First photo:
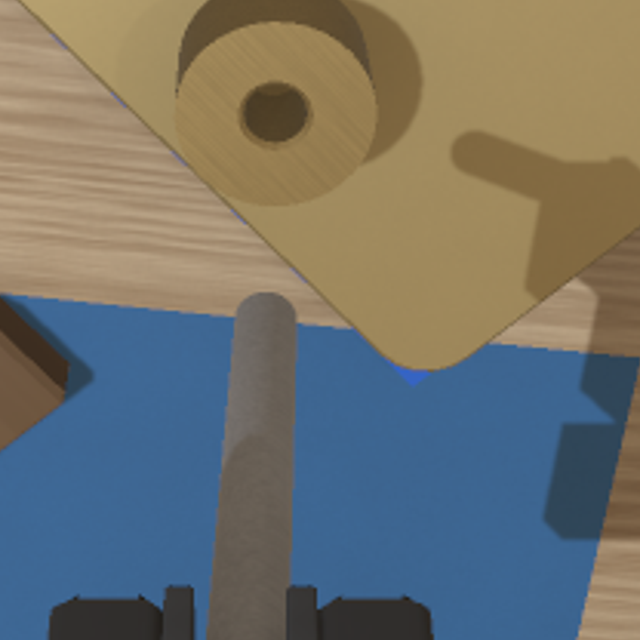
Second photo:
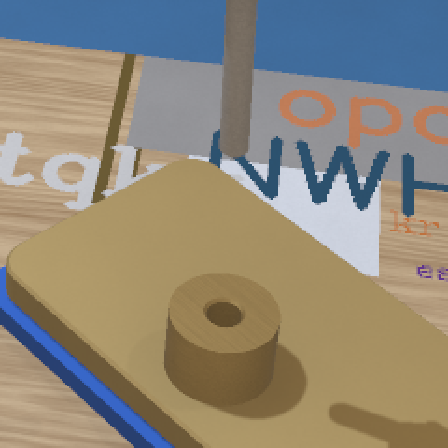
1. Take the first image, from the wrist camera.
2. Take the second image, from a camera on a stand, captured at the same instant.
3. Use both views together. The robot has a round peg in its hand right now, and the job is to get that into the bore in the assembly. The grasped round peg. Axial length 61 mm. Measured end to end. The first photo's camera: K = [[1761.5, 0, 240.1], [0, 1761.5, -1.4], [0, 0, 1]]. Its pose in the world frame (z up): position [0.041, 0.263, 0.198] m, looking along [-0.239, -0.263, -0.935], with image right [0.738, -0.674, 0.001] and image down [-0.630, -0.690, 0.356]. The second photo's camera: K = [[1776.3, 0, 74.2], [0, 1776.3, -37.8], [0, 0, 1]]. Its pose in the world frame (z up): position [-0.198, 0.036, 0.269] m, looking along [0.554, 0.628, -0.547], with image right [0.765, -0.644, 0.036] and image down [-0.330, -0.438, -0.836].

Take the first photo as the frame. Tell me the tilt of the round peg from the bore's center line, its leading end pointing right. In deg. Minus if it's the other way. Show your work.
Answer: Leading end at (266, 315)
30 mm back along its center line: (253, 531)
If it were straight, that would be at (272, 541)
The difference has a component of 18.3 px left
At about 14.42 px/mm, that's 18.3 / 14.42 = 1.3 mm
Its back end leans asin(1.3 / 30) = 2° that way, so its leading end points right
Answer: +2
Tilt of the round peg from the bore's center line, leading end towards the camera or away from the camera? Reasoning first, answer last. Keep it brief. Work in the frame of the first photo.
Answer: Leading end at (266, 315)
30 mm back along its center line: (253, 531)
If it were straight, that would be at (272, 541)
The difference has a component of 10.7 px towards the camera
At about 11.92 px/mm, that's 10.7 / 11.92 = 0.9 mm
Its back end leans asin(0.9 / 30) = 2° that way, so its leading end points away from the camera
Answer: away
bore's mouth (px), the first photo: (275, 116)
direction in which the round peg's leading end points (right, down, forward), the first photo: [0.04, -0.33, 0.94]
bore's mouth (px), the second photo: (224, 312)
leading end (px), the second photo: (234, 150)
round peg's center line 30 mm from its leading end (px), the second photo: (241, 10)
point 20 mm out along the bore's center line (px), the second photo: (233, 233)
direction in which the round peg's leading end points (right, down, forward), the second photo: [0.01, 0.85, 0.52]
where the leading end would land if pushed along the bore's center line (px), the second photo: (216, 312)
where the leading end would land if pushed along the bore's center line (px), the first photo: (260, 118)
